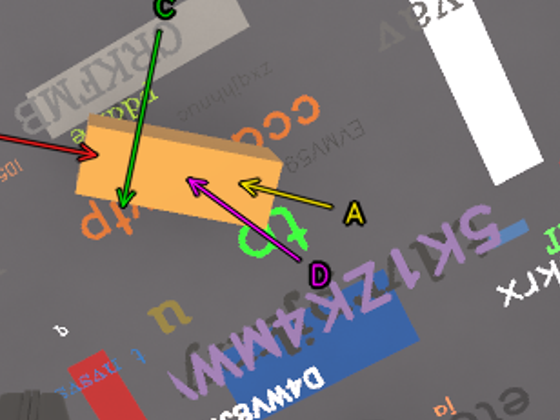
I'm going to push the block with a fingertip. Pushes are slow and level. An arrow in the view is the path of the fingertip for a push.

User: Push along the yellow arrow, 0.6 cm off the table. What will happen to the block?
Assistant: It slides along with almost no turn.
